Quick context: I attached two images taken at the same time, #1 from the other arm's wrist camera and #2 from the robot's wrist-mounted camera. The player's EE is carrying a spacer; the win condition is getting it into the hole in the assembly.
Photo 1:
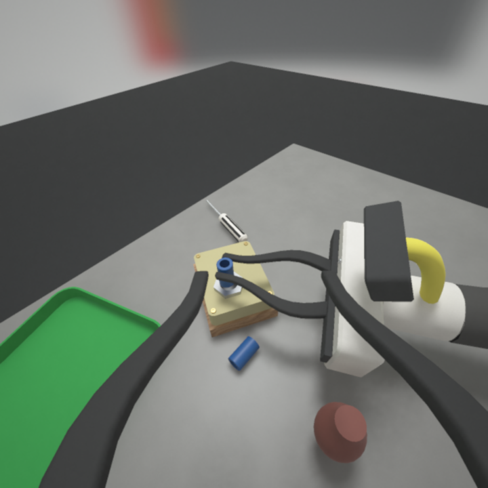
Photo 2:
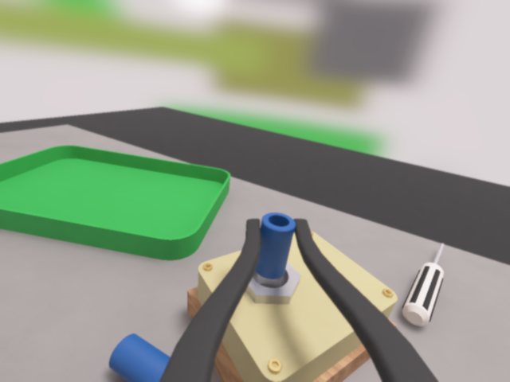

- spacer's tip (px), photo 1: (227, 281)
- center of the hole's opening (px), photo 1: (228, 282)
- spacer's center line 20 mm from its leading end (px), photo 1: (225, 269)
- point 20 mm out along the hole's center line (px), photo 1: (227, 271)
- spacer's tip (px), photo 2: (269, 267)
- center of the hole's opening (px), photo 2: (270, 273)
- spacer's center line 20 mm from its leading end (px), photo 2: (275, 237)
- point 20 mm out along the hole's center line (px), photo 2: (275, 243)
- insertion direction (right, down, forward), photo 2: [-0.12, 0.90, 0.43]
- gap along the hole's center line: 2.5 mm
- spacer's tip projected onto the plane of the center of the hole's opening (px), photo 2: (269, 271)
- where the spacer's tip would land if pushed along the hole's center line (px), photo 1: (227, 282)
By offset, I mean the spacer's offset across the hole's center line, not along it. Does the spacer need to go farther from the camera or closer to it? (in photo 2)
Closer to the camera, by 1.6 mm.
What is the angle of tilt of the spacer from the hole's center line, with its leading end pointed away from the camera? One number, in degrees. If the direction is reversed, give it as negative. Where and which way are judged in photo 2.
0
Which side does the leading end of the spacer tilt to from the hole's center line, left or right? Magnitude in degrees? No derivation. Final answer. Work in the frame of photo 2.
0°
